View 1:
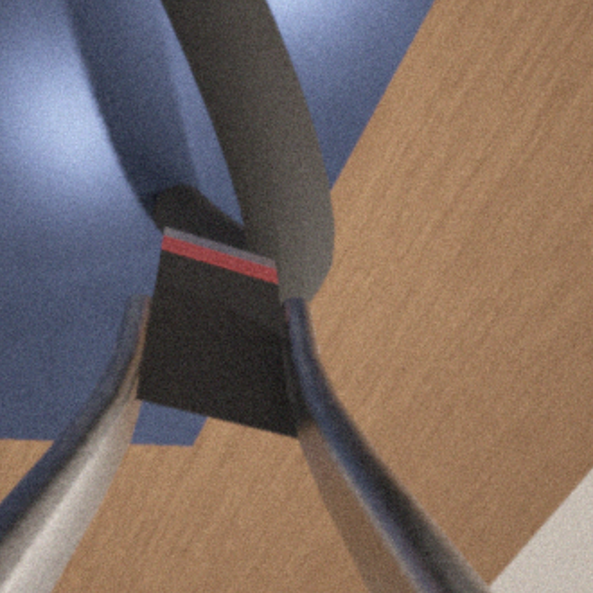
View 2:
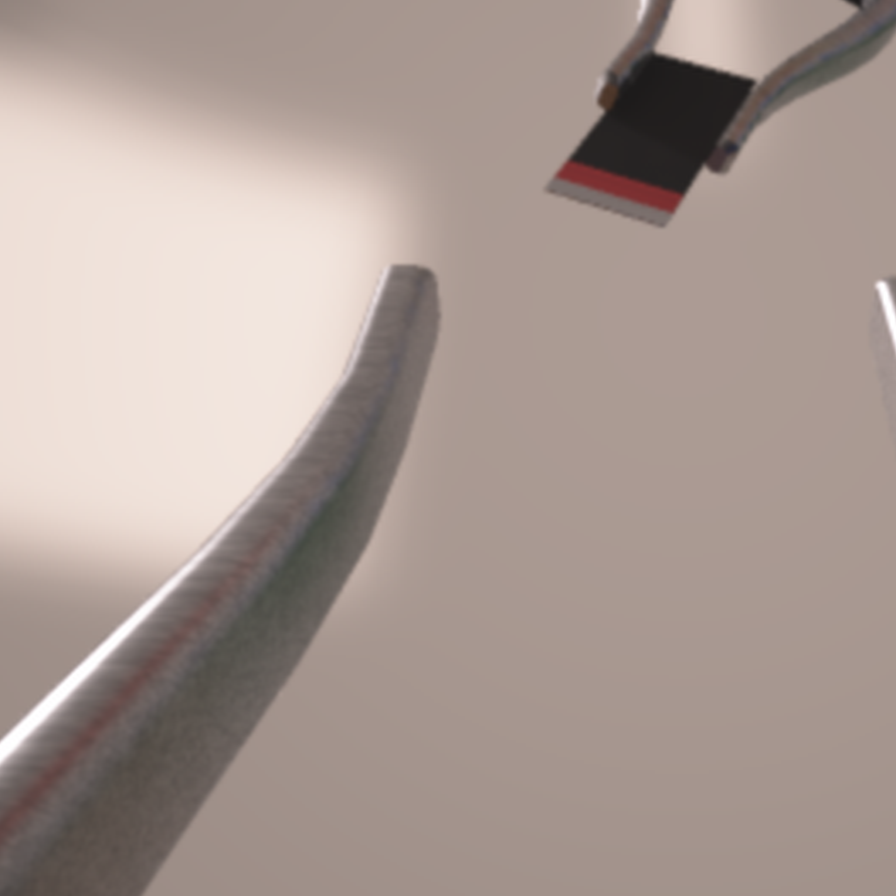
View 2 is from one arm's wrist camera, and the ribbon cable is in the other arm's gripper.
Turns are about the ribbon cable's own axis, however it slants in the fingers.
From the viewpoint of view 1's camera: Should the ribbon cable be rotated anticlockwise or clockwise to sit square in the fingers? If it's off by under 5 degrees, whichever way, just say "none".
Anticlockwise
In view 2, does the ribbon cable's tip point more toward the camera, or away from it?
Toward
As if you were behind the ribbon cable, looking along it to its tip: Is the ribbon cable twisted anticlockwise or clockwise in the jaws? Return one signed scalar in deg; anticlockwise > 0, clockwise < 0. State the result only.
-18
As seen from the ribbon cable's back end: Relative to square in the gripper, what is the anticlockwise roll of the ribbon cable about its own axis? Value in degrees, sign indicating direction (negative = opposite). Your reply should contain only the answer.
-18
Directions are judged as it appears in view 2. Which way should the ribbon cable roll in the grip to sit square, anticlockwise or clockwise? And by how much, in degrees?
18 degrees clockwise
